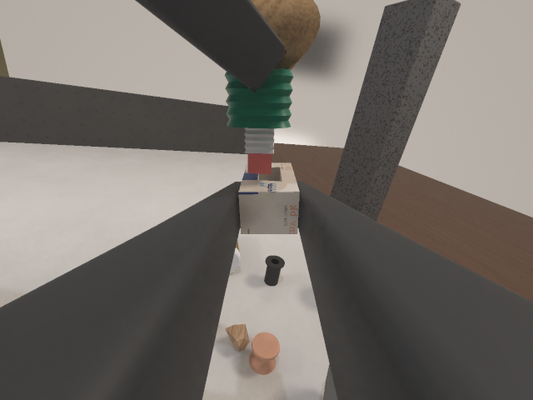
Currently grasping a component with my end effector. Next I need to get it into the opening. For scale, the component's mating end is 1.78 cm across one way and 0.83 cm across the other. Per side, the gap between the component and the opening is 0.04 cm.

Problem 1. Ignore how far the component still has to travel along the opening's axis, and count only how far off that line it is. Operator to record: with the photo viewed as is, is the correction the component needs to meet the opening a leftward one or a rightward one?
Rightward
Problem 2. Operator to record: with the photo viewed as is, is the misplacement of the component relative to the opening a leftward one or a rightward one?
Leftward
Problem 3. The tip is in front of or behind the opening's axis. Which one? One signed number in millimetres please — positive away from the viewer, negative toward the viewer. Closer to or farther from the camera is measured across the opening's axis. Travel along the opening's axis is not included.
-3.1
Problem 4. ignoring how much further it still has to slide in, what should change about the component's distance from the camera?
make it farther
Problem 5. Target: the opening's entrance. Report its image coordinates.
[269, 173]
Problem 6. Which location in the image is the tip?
[260, 167]
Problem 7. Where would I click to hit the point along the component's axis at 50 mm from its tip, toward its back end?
[261, 6]
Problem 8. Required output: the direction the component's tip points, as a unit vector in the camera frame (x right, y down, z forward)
[-0.02, 0.92, 0.39]
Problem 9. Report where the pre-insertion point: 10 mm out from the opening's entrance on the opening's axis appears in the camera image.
[269, 148]
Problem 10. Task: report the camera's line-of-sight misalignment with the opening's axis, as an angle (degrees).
72 degrees
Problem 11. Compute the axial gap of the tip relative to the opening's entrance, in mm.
3.3 mm
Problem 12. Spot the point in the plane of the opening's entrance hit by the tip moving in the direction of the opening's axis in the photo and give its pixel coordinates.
[260, 176]
